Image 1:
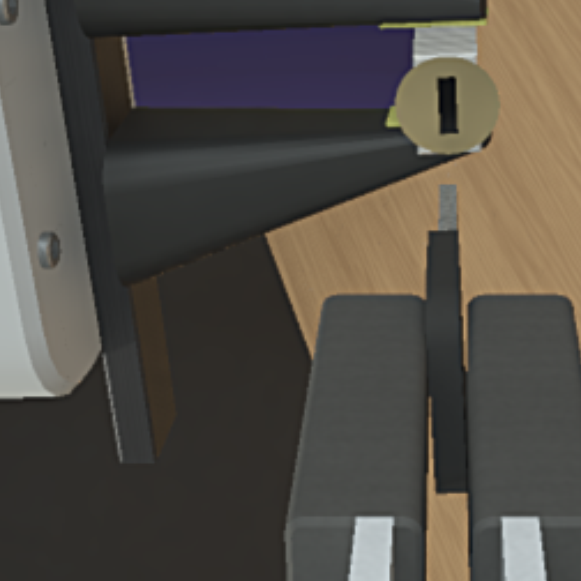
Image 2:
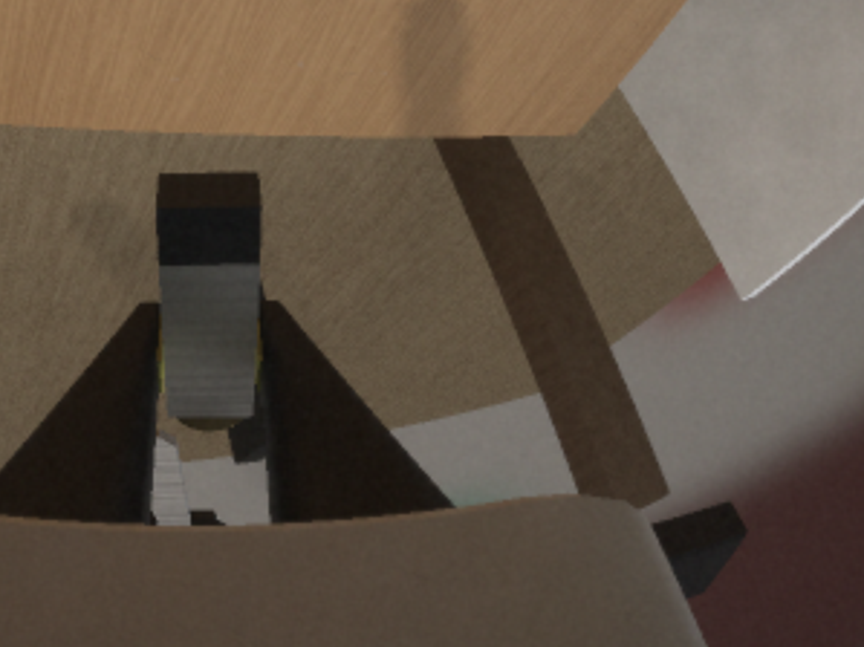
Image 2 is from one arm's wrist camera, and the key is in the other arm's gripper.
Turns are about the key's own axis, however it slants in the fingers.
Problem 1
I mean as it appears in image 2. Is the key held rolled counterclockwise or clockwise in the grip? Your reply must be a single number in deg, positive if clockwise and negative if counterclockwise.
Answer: 3
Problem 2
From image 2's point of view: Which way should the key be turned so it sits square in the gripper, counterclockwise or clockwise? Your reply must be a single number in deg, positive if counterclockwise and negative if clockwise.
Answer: 3
